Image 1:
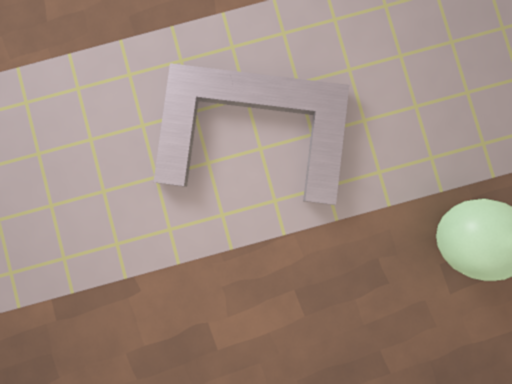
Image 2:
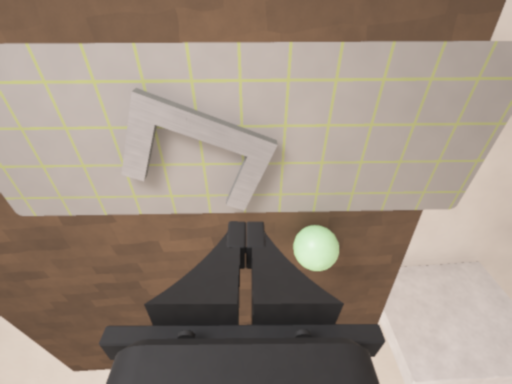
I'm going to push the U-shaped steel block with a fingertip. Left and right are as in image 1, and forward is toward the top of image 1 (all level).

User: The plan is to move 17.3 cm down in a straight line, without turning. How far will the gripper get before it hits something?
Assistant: All the way
